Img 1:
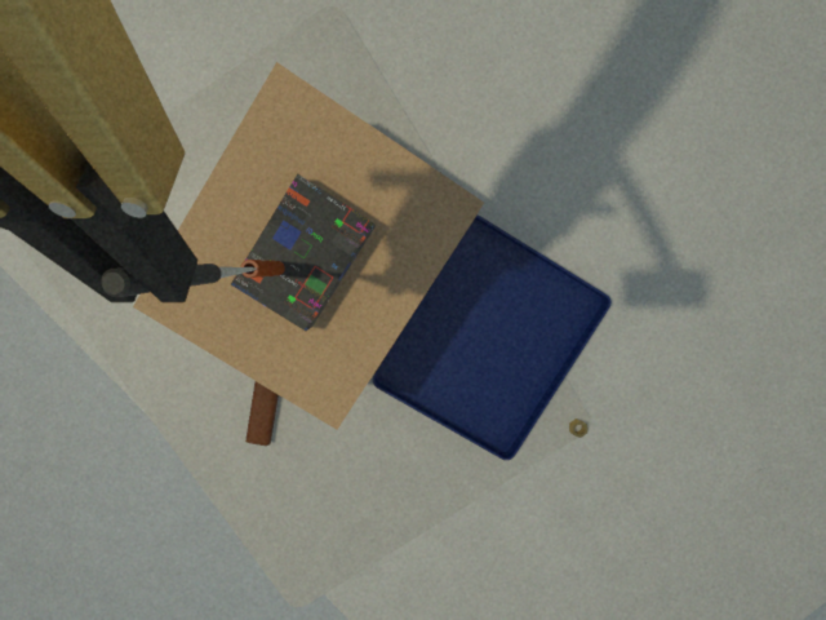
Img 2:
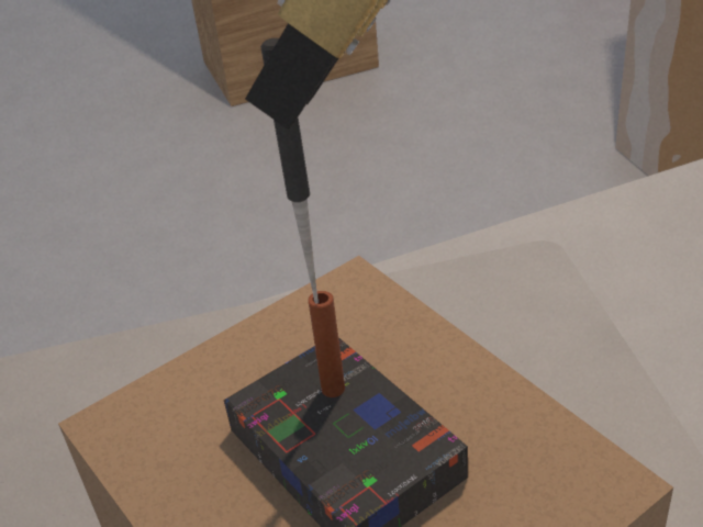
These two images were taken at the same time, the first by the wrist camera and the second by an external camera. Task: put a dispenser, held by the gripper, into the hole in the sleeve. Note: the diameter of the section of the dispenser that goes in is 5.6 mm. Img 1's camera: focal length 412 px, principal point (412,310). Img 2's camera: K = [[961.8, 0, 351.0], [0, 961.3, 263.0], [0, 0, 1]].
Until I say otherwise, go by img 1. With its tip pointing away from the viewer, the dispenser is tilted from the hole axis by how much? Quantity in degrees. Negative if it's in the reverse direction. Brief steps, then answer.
Tip at (255,268)
50 mm back along its center line: (209,273)
If it were straight, that would be at (212,269)
The difference has a component of 3.5 px away from the viewer
At about 2.5 px/mm, that's 3.5 / 2.5 = 1.4 mm
Its rear end leans asin(1.4 / 50) = 2° that way, so its tip points toward the viewer
Answer: -2
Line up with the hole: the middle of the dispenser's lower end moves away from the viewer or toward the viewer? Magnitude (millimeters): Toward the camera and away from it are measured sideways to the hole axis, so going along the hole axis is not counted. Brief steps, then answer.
Img 1: tip at (255,268), hole at (249,268)
Img 2: tip at (316,302), hole at (320,298)
Let g be the gap along the axis, d the offset away from img 1's camera, and s the offset downward in img 1
s ≈ 0.1 mm
In img 1 it looks -3.1 mm out along the axis: 0.34 g + 0.94 d = -3.1
In img 2 it looks -1.3 mm out along the axis: 0.75 g + 0.6 d + 0.28 s = -1.3
Solving: g = 1.2 mm, d = -3.7 mm
Answer: Away, 3.7 mm
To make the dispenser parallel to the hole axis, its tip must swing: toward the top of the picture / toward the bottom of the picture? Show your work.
Tip at (255,268)
50 mm back along its center line: (209,273)
If it were straight, that would be at (212,269)
The difference has a component of 4.0 px toward the bottom of the picture
At about 2.49 px/mm, that's 4.0 / 2.49 = 1.6 mm
Its rear end leans asin(1.6 / 50) = 2° that way, so its tip points toward the top of the picture
Answer: Down
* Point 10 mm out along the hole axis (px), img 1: (242,268)
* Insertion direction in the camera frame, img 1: [-0.03, -0.11, 0.99]
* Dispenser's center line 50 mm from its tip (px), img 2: (297,189)
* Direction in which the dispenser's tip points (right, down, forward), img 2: [0.11, 0.79, 0.60]
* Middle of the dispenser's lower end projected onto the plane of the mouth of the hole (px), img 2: (316,304)
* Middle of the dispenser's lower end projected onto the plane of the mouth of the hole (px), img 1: (256,268)
